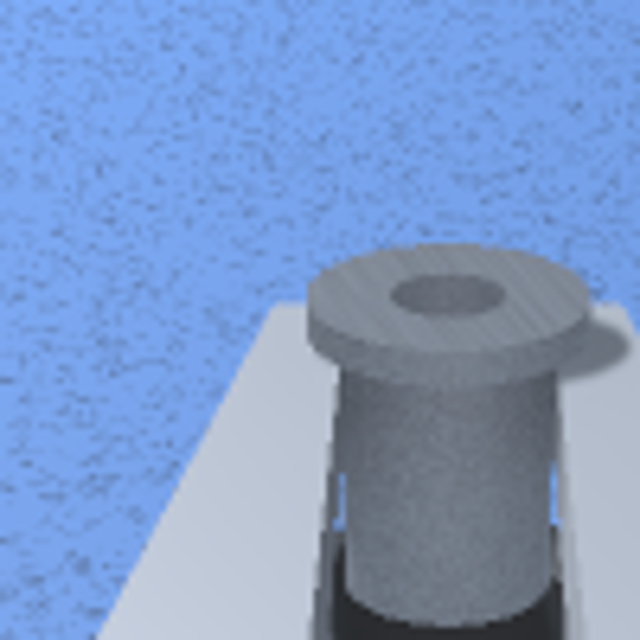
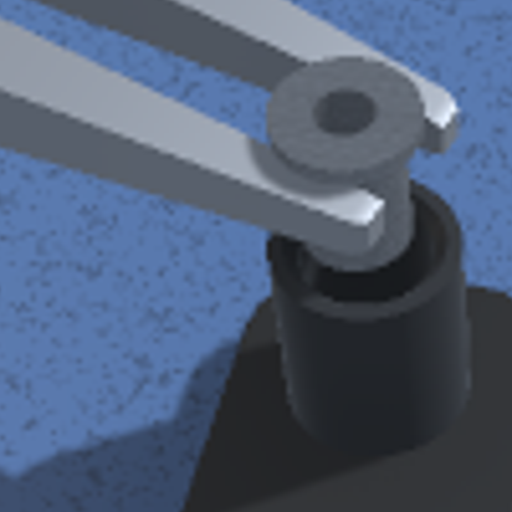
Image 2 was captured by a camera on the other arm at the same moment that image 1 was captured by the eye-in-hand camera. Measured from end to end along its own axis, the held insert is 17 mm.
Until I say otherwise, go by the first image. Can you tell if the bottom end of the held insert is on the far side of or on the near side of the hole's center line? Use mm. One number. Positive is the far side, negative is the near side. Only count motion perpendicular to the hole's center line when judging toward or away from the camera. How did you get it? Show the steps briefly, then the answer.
The first image: bottom at (447, 576), hole at (453, 591)
The second image: bottom at (357, 228), hole at (364, 244)
Let g be the gap along the axis, d the offset away from the first image's camera, and s the offset to the right in the first image
s ≈ -0.4 mm
In the first image it looks 0.8 mm out along the axis: 0.89 g + 0.46 d = 0.8
In the second image it looks -0.6 mm across the axis (right is positive): 0.81 d - 0.58 s = -0.6
Solving: g = 1.4 mm, d = -1.0 mm
Final answer: -1.0
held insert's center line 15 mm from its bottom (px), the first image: (448, 327)
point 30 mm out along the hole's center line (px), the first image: (455, 85)
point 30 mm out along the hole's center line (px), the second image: (342, 29)
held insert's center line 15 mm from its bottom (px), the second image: (346, 126)
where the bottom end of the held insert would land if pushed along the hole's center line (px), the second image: (358, 238)
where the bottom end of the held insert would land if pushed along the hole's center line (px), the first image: (446, 599)
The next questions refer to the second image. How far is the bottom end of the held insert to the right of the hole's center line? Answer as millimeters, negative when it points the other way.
-0.6
